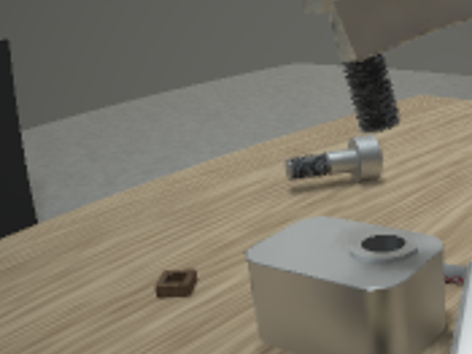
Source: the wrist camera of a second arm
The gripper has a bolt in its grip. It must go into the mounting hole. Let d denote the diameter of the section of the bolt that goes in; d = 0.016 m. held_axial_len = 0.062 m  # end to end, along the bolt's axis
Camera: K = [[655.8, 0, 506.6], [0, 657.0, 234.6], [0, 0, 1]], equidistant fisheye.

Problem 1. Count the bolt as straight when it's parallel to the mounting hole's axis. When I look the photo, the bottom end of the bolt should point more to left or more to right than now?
left
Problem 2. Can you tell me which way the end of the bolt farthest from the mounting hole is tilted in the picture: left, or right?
Left
